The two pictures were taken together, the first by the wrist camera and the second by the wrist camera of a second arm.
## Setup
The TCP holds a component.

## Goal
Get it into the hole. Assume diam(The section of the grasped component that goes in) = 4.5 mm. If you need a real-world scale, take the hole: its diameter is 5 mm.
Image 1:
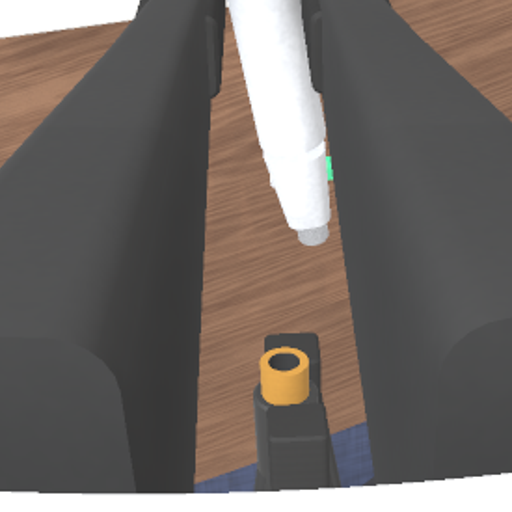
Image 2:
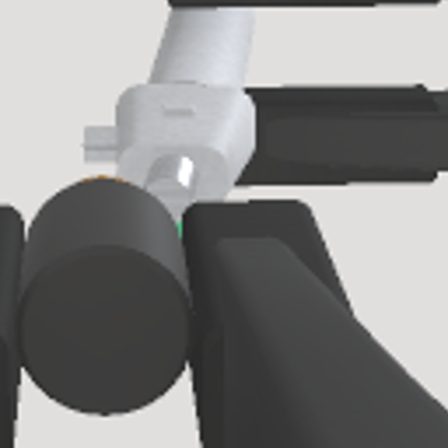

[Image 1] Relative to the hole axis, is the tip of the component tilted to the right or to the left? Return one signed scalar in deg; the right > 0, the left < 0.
+8
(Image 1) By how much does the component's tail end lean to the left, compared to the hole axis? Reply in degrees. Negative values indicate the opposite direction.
+8
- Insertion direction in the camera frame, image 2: [0.03, 0.25, -0.97]
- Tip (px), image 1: (314, 236)
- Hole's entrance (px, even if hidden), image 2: (102, 229)
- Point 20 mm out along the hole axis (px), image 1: (279, 260)
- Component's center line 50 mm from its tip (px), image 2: (211, 22)
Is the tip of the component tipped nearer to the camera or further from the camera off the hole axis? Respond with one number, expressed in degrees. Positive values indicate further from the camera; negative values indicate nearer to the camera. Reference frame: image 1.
+8
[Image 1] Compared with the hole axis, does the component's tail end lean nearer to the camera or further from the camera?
Nearer
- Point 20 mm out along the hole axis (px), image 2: (101, 164)
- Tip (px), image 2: (166, 201)
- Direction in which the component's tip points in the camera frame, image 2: [-0.10, 0.39, -0.91]
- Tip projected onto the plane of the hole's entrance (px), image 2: (180, 296)
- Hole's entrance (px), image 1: (284, 361)
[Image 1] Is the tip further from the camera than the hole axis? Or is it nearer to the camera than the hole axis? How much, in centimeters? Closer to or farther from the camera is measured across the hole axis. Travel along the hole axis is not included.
Nearer, 0.54 cm
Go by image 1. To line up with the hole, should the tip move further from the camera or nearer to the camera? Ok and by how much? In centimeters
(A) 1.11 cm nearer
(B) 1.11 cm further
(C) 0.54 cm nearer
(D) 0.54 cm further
D
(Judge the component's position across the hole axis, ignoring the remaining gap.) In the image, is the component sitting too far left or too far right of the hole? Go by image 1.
Right
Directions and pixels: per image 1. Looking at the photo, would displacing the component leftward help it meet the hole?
Yes
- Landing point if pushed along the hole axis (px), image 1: (317, 380)
